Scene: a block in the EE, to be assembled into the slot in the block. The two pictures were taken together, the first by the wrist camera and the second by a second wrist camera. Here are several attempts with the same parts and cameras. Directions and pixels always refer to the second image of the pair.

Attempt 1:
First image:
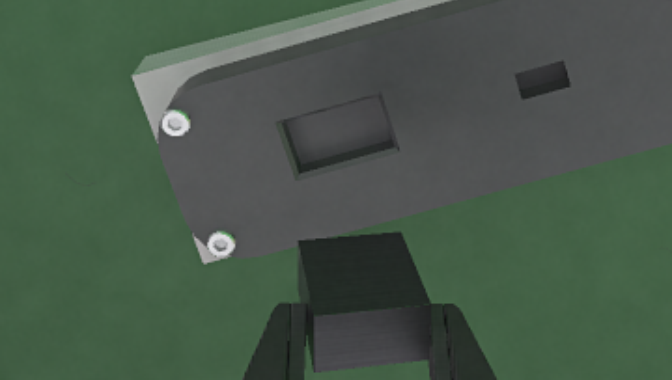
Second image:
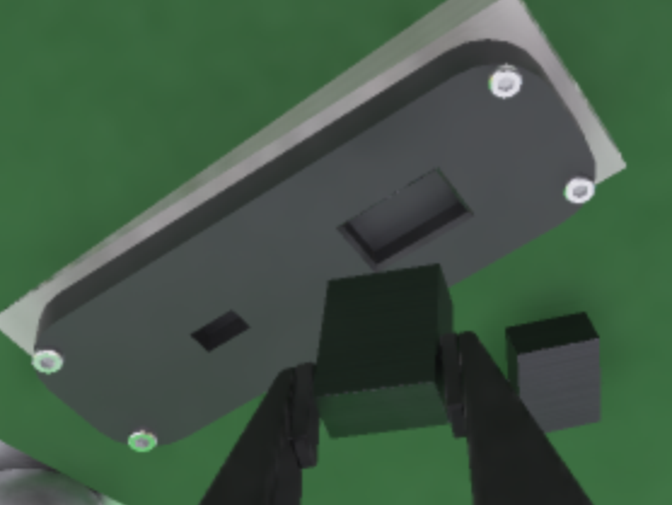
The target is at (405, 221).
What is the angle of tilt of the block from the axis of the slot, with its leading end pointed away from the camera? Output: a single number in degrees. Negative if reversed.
-4
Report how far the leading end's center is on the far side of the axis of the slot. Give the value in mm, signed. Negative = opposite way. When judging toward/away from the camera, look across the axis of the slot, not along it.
-8.7
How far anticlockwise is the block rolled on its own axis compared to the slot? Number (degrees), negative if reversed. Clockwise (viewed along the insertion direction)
-18
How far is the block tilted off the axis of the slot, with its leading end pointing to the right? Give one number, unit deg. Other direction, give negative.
11
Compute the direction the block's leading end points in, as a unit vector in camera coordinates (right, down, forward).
[0.06, -0.64, 0.76]

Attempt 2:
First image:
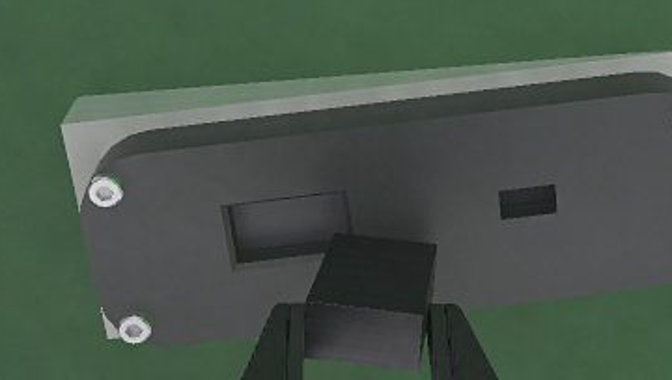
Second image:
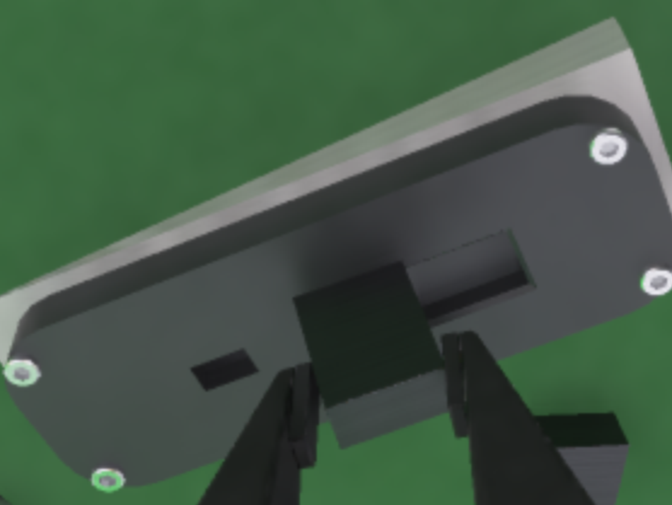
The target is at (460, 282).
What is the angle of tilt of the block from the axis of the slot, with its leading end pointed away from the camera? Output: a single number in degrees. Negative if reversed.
-5
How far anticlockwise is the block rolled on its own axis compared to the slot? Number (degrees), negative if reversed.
-10
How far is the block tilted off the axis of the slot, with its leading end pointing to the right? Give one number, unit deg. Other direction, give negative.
-10
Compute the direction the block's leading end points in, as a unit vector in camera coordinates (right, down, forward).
[-0.25, -0.59, 0.77]

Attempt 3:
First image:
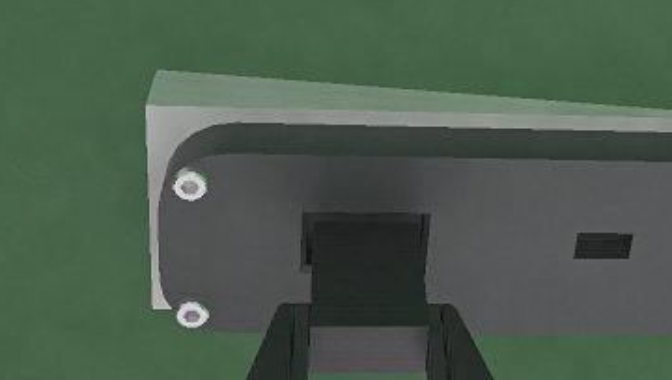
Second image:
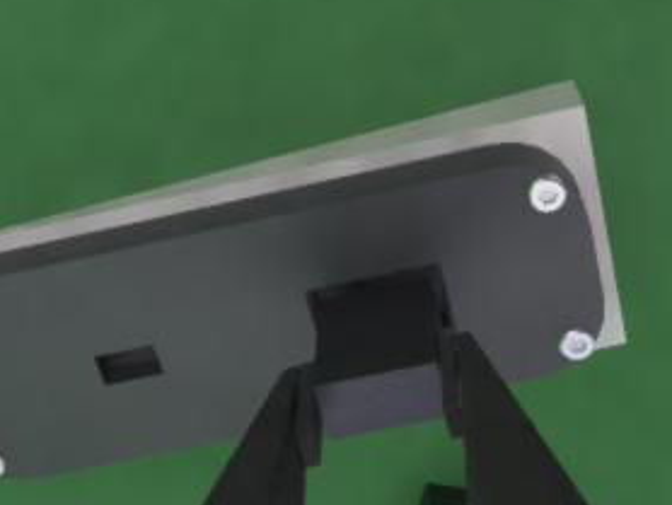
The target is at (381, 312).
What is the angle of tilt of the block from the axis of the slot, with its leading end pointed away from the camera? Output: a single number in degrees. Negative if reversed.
0
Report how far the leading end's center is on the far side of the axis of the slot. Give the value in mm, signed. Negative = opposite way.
0.0
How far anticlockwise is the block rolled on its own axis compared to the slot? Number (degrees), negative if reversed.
0
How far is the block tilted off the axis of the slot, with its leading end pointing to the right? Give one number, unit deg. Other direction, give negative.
0
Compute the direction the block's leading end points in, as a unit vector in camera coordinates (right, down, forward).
[-0.01, -0.44, 0.90]

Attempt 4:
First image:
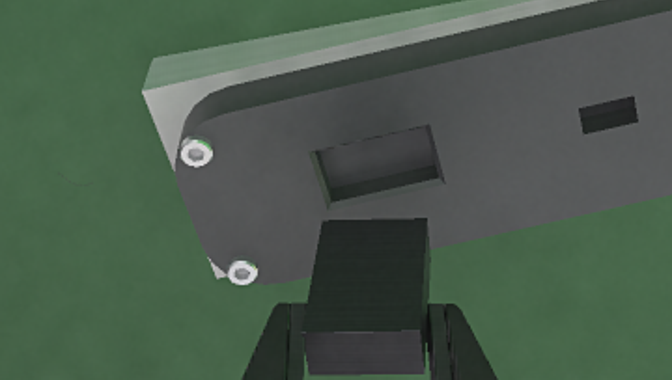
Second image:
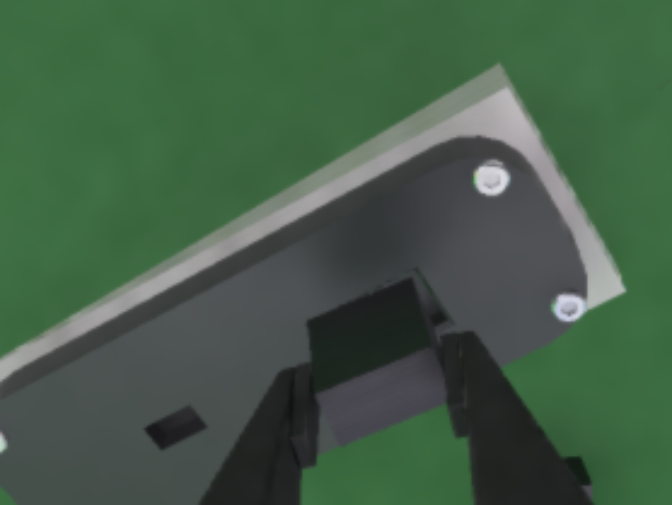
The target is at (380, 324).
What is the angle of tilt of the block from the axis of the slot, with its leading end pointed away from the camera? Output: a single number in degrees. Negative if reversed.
6
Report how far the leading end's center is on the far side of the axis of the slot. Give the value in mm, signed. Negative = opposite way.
-6.8
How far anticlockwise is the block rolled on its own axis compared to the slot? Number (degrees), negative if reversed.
-9
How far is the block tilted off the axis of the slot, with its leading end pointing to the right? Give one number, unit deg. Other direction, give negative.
-5
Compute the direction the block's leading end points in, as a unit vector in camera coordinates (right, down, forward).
[-0.10, -0.34, 0.93]

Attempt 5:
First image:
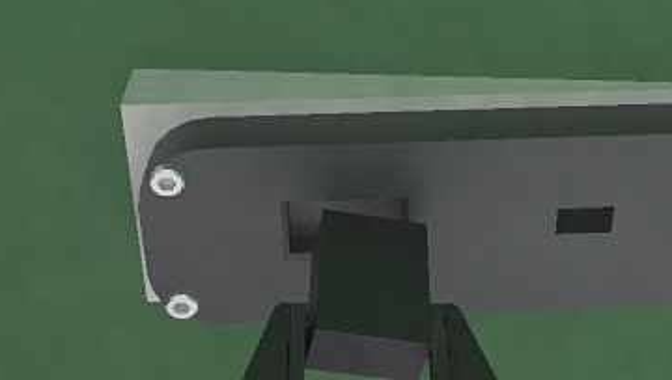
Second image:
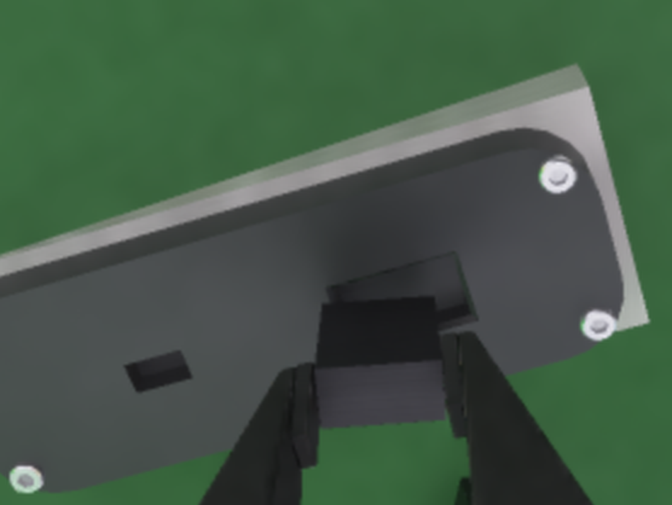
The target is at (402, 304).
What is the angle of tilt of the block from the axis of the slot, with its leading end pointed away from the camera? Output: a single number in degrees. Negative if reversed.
7
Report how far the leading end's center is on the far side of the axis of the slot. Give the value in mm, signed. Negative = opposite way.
2.2
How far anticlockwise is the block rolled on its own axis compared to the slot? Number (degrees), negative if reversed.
-13
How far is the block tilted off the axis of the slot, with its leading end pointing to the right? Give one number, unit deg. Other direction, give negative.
0
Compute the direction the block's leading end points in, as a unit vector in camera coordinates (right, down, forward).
[-0.01, -0.30, 0.95]
